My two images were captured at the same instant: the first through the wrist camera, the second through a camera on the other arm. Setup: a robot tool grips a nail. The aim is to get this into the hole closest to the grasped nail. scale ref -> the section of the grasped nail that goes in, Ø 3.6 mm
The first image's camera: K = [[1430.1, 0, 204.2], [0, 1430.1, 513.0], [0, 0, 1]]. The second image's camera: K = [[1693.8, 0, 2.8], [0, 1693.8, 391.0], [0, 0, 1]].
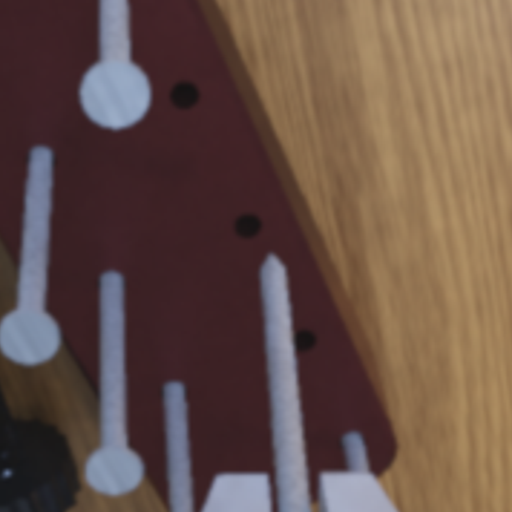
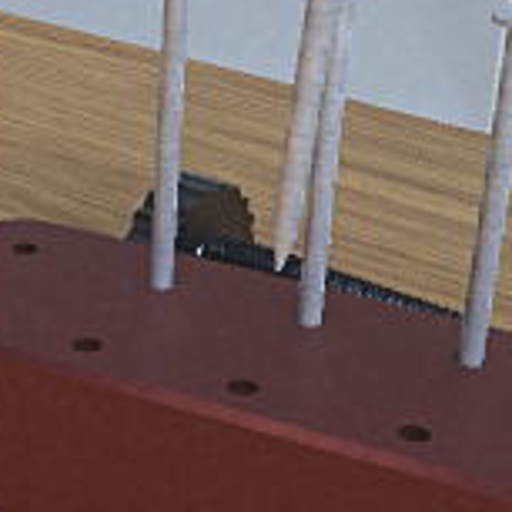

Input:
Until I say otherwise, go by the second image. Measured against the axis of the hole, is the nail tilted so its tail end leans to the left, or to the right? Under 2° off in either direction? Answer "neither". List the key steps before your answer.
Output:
Tip at (278, 269)
30 mm back along its center line: (313, 50)
If it were straight, that would be at (298, 49)
The difference has a component of 15.4 px to the right
At about 8.2 px/mm, that's 15.4 / 8.2 = 1.9 mm
Its tail end leans asin(1.9 / 30) = 4° that way, so its tip points to the left
=> Right

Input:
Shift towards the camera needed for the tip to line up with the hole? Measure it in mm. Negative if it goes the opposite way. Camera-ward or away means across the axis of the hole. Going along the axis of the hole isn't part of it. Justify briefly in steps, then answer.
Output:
The second image: tip at (278, 269), hole at (242, 387)
The first image: tip at (271, 255), hole at (247, 226)
Let g be the gap along the axis, d the offset away from the second image's camera, and s the offset to the right in the second image
s ≈ 3.5 mm
In the second image it looks 15.8 mm out along the axis: 0.88 g + 0.48 d = 15.8
In the first image it looks 2.8 mm across the axis (right is positive): -0.81 d - 0.58 s = 2.8
Solving: g = 21.2 mm, d = -6.0 mm
=> -6.0

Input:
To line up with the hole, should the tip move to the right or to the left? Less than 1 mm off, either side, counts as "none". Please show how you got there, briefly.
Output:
Tip at (278, 269), hole at (242, 387)
Gap along the axis ≈ 21.3 mm
Pushed straight in, it lands at (265, 410)
Its miss has a component of 25.2 px to the right
Scale that way ≈ 7.22 px/mm
Offset = 25.2 / 7.22 = 3.5 mm
=> Left
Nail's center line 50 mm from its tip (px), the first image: (288, 446)
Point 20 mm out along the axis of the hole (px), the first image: (257, 289)
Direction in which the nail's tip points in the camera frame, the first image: [-0.01, -0.61, 0.79]
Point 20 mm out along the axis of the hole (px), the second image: (253, 258)
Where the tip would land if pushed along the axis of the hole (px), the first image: (259, 189)
